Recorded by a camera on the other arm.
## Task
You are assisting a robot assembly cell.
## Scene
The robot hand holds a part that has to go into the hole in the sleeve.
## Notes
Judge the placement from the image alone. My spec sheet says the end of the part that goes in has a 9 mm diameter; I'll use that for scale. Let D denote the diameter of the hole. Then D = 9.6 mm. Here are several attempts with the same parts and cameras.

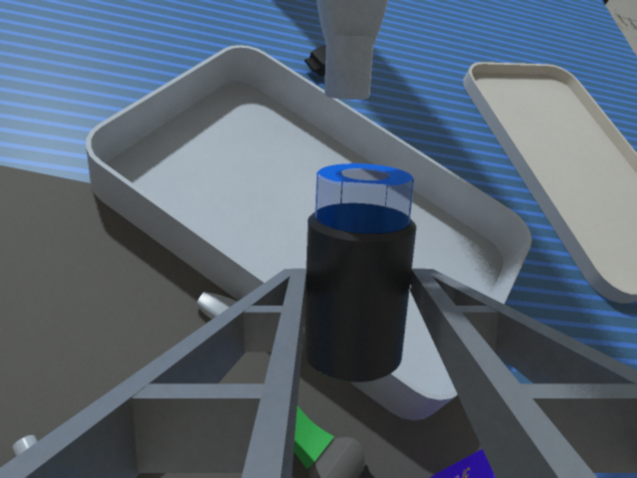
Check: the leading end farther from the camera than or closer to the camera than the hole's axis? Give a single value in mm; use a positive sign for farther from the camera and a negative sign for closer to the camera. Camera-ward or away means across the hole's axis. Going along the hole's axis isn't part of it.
+1
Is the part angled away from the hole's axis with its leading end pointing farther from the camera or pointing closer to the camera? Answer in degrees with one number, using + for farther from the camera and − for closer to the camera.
+2.3

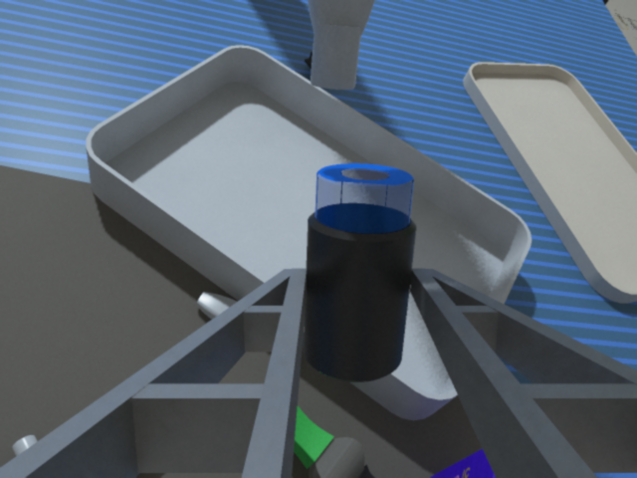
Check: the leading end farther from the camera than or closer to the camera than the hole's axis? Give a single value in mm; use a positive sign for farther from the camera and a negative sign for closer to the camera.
+2
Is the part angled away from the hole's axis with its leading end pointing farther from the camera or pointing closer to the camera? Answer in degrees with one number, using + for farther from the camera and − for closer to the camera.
+2.5

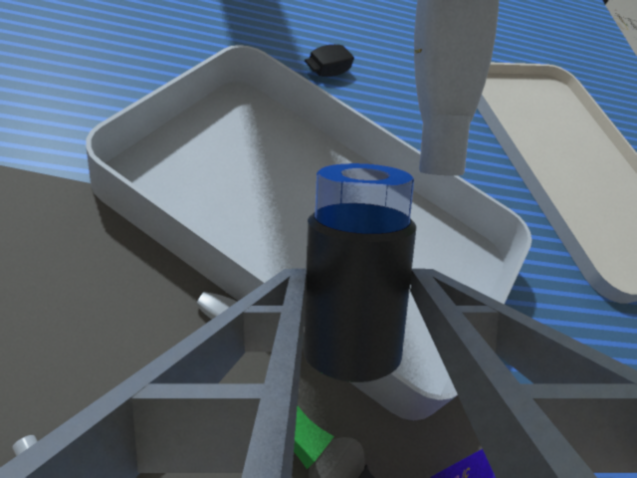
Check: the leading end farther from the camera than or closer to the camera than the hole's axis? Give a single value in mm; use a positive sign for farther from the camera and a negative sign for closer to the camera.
0
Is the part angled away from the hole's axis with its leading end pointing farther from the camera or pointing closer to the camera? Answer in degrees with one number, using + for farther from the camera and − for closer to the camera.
-6.9

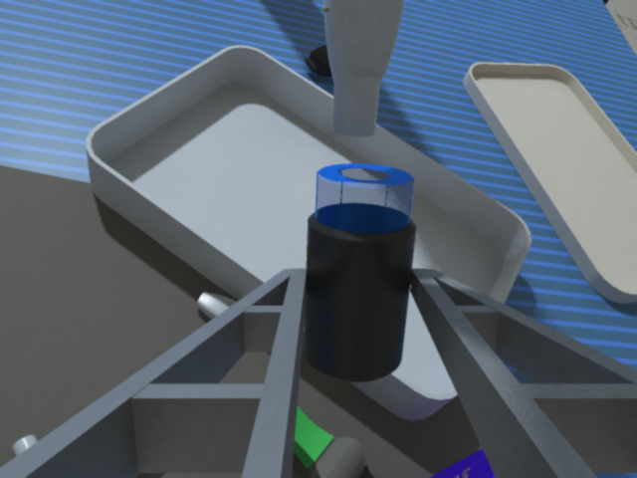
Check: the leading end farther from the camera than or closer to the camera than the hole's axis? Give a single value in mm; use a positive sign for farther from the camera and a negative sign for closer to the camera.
+2
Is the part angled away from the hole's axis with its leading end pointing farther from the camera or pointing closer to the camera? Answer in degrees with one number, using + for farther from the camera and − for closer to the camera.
0.0

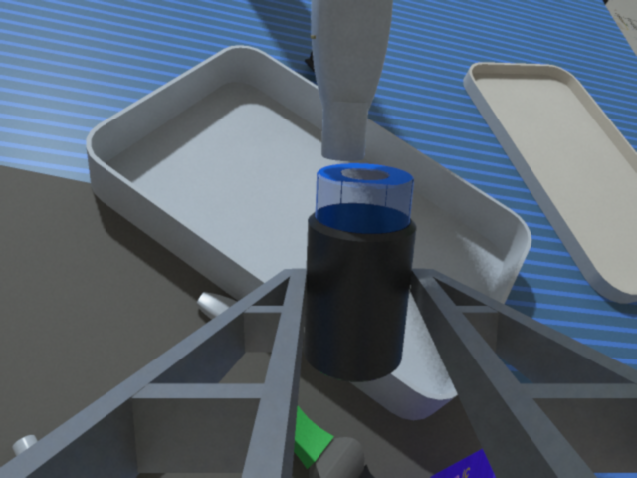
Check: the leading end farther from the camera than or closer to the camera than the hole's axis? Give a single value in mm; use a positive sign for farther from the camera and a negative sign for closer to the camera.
+1
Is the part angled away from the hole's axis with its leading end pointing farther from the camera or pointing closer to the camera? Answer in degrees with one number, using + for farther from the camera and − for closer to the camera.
-0.5

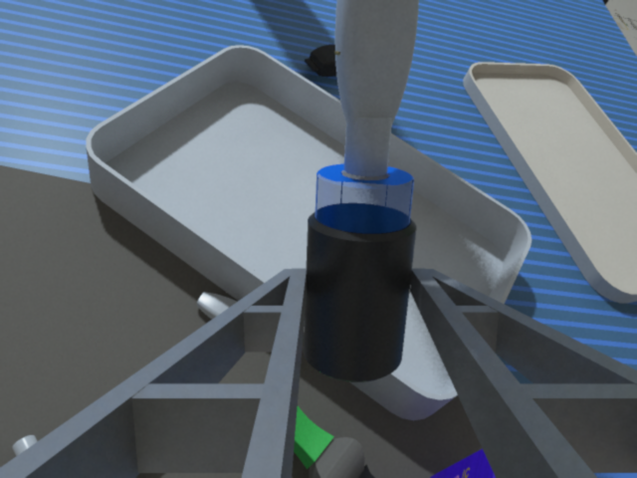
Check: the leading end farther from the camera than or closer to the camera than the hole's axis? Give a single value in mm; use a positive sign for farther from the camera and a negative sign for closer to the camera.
0
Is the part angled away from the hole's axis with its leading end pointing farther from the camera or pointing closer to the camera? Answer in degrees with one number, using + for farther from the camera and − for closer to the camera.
0.0
